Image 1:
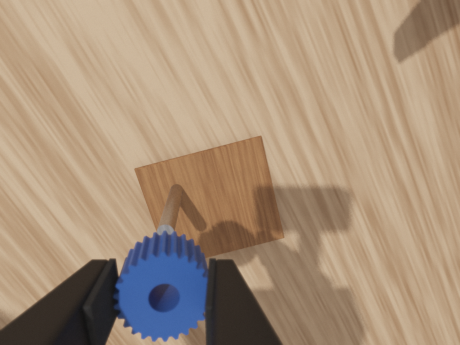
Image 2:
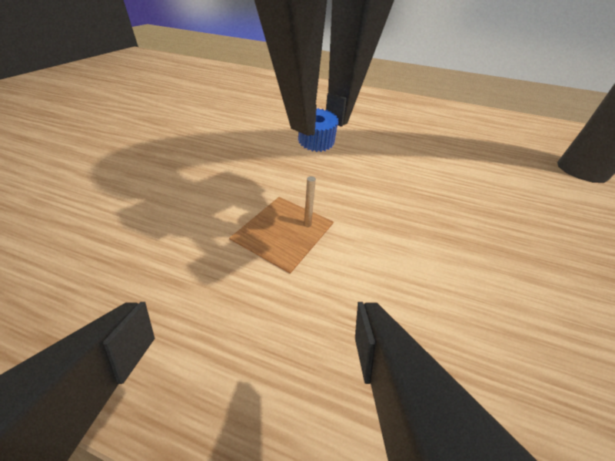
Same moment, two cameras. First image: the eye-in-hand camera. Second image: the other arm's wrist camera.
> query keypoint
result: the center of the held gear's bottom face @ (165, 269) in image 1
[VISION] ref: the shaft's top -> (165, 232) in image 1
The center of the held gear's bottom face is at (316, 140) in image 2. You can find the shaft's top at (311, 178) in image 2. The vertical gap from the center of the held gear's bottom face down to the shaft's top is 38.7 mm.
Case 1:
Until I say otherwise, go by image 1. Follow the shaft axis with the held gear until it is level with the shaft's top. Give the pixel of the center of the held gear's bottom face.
(176, 218)
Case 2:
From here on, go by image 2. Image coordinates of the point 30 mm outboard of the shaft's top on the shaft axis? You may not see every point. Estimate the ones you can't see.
(314, 145)
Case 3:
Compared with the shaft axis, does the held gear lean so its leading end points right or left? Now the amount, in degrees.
Left, 1°
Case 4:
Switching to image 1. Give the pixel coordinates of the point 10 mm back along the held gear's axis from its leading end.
(164, 285)
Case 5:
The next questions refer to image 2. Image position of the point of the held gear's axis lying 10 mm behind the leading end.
(317, 128)
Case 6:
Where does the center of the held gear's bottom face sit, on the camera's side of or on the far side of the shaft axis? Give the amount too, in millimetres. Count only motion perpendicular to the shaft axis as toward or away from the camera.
Camera's side, 8.4 mm
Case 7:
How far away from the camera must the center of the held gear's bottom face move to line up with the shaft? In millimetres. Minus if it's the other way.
8.4
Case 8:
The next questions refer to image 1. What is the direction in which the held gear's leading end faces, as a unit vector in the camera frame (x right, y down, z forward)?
[-0.16, -0.17, 0.97]
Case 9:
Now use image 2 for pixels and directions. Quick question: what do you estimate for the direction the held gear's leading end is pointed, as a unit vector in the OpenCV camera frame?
[-0.07, 0.58, 0.81]
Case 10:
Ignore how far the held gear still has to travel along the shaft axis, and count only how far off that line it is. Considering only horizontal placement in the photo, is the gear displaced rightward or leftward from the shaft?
It's displaced rightward.
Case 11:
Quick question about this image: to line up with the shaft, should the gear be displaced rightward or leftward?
It should be displaced leftward.
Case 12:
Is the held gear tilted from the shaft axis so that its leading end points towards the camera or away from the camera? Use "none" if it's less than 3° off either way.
Away
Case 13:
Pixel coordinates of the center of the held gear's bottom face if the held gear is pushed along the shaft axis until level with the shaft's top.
(312, 184)
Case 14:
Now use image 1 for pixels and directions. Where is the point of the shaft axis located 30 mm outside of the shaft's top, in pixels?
(154, 272)
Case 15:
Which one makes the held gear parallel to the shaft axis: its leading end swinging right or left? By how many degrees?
Right, 4°
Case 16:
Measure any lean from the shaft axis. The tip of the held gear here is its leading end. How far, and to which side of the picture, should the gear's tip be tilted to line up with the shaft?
4° to the right
